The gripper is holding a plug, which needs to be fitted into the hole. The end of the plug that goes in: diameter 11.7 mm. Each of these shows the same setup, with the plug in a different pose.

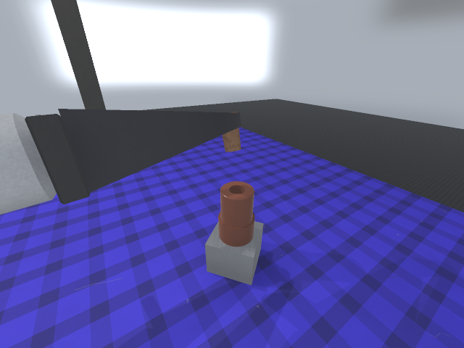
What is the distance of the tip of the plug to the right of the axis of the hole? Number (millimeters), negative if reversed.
-4

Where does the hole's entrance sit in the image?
x=237, y=189

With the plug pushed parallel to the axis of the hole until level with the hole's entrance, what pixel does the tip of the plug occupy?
x=232, y=188

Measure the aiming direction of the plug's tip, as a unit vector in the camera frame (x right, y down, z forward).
[0.15, 0.95, 0.29]

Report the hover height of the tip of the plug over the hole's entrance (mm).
30 mm

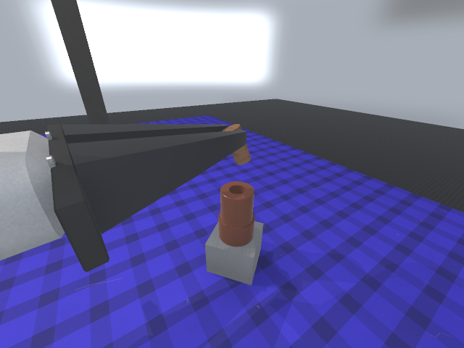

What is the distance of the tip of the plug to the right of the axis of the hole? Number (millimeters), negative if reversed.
4

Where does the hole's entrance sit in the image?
x=237, y=189

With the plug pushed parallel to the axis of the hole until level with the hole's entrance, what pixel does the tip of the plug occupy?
x=242, y=189

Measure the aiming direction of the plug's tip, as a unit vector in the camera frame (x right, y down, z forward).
[0.36, 0.81, 0.46]

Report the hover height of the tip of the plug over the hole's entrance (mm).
23 mm

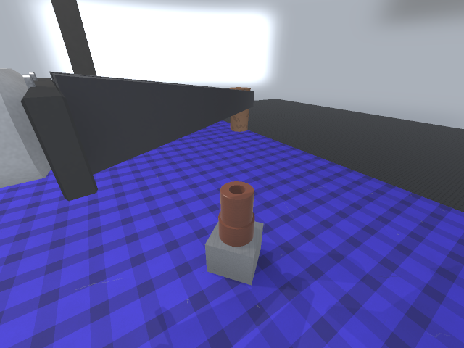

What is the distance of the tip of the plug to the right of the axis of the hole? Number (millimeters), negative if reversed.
0

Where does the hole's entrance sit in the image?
x=237, y=189

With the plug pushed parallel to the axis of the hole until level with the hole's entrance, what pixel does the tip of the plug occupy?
x=237, y=189

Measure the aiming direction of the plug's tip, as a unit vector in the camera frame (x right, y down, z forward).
[-0.01, 0.89, 0.46]

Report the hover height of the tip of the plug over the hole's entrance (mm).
45 mm

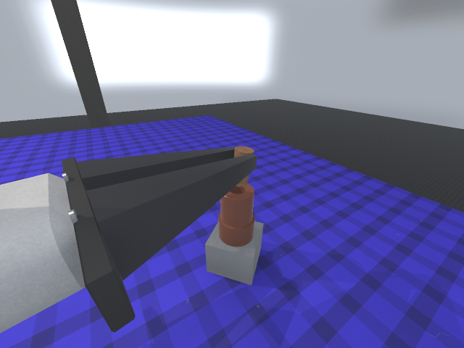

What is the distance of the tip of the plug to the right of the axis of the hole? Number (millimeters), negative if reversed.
1

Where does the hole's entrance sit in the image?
x=237, y=189

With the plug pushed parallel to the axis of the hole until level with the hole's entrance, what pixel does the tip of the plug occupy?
x=238, y=194

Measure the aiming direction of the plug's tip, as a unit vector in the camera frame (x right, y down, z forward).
[-0.12, 0.89, 0.45]

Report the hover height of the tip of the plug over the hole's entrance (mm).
10 mm

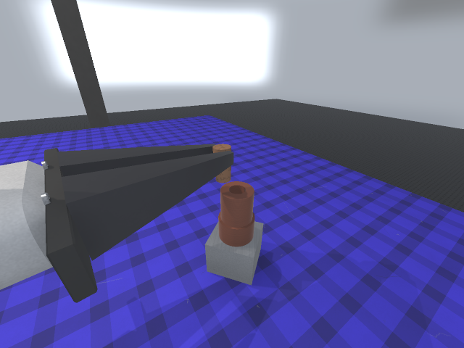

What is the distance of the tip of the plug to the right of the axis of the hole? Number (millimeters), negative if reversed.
-10

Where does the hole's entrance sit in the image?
x=237, y=189

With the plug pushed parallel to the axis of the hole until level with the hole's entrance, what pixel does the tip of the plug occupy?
x=223, y=189

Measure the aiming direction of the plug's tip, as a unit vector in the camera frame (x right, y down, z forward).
[0.02, 0.90, 0.43]

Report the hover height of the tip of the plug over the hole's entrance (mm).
9 mm

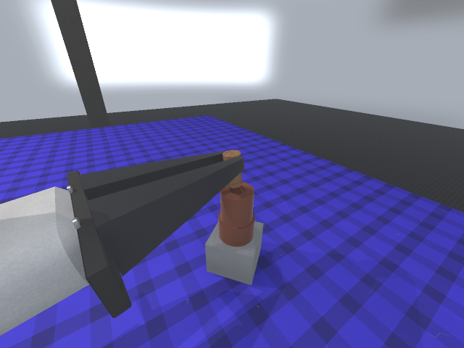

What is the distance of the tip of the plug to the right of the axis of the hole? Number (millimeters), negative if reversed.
-2

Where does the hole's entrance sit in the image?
x=237, y=189

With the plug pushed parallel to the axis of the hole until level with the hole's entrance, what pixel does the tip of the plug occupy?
x=234, y=188

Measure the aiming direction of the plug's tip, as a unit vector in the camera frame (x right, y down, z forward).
[0.09, 0.88, 0.47]

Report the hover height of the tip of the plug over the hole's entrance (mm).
4 mm

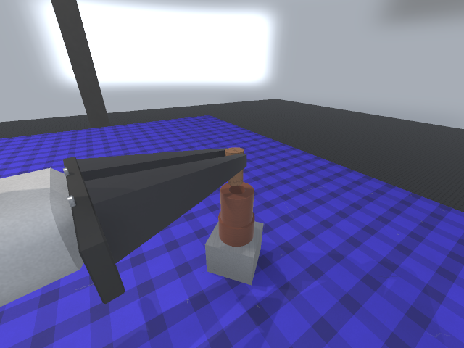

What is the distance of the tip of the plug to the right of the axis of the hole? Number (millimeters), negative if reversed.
-1

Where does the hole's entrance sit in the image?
x=237, y=189

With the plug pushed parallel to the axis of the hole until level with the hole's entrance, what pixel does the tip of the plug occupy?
x=235, y=190

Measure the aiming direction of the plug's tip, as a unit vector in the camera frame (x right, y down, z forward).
[0.03, 0.91, 0.42]

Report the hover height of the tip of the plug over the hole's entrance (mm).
7 mm

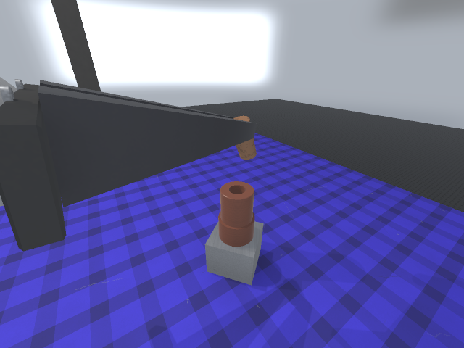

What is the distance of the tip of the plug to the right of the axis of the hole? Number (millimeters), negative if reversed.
7

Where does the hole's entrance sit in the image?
x=237, y=189

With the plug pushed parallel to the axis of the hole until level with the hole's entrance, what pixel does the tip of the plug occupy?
x=246, y=194

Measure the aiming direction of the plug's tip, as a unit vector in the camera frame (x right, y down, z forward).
[0.27, 0.71, 0.65]

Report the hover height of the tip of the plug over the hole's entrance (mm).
30 mm
